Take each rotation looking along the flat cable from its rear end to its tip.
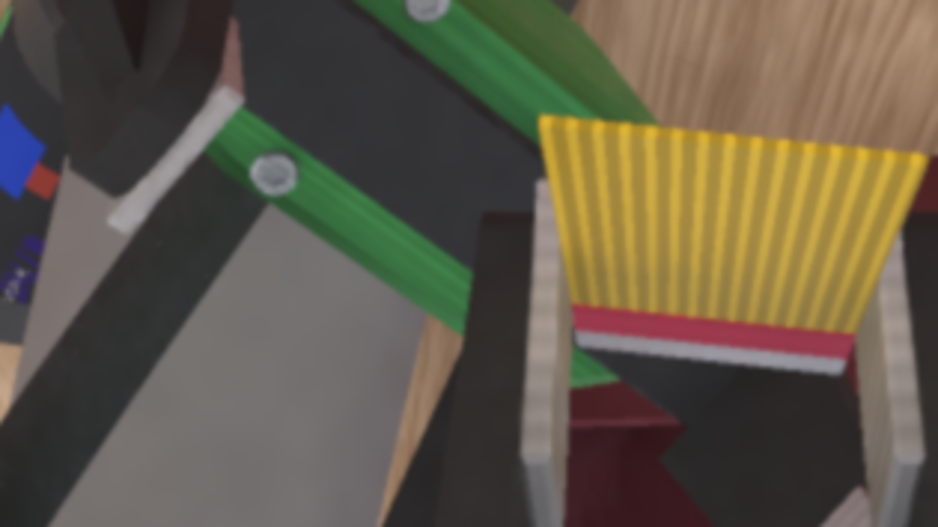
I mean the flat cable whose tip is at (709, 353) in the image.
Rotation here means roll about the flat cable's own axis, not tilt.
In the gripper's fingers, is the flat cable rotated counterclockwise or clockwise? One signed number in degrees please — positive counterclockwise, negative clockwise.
-6.2

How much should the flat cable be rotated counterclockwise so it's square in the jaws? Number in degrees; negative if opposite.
6.2

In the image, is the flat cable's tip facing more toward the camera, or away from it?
Away
